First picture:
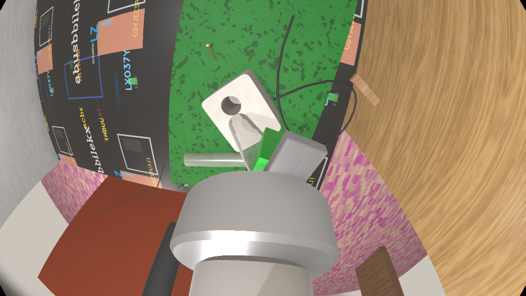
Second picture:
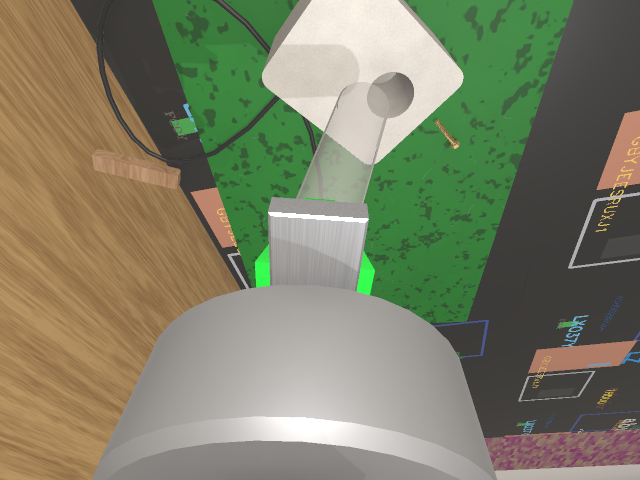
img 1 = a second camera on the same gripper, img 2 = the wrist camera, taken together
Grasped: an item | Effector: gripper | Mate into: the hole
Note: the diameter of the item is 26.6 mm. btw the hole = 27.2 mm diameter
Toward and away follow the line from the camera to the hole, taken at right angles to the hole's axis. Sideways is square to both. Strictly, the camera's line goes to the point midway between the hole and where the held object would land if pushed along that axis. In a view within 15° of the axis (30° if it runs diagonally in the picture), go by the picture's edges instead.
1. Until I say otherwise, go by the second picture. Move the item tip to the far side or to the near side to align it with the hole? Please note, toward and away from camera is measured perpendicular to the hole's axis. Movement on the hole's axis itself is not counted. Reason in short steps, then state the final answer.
The second picture: leading end at (363, 105), hole at (390, 96)
The first picture: leading end at (239, 124), hole at (230, 105)
Let g be the gap along the axis, d the offset away from the second picture's camera, and s the offset to the right in the second picture
s ≈ -14.9 mm
In the second picture it looks -0.9 mm out along the axis: 0.41 g + 0.91 d + 0.07 s = -0.9
In the first picture it looks 13.3 mm out along the axis: 0.34 g - 0.78 d + 0.52 s = 13.3
Solving: g = 30.6 mm, d = -13.6 mm
So: Far side

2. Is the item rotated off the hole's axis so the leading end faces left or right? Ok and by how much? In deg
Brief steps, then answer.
Leading end at (363, 105)
50 mm back along its center line: (339, 173)
If it were straight, that would be at (372, 157)
The difference has a component of 37.2 px left
At about 2.39 px/mm, that's 37.2 / 2.39 = 15.6 mm
Its rear end leans asin(15.6 / 50) = 18° that way, so its leading end points right
So: Right, 18°

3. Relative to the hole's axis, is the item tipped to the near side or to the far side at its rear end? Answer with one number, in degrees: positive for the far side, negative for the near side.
6

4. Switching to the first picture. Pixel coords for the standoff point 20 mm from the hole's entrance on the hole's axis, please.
(228, 110)

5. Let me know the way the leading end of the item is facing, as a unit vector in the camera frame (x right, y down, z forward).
[-0.29, -0.39, 0.87]

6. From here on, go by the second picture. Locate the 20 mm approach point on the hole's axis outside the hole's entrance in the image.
(395, 111)

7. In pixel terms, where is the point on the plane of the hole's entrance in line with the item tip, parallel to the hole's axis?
(359, 82)

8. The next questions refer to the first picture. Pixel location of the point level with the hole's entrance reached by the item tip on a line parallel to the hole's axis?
(242, 115)

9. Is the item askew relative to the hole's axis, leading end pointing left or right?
Left

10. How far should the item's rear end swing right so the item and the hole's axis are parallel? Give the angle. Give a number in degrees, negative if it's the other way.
-13

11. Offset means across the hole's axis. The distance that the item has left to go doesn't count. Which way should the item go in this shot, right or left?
It should go left.

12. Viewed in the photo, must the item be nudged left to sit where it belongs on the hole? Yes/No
Yes
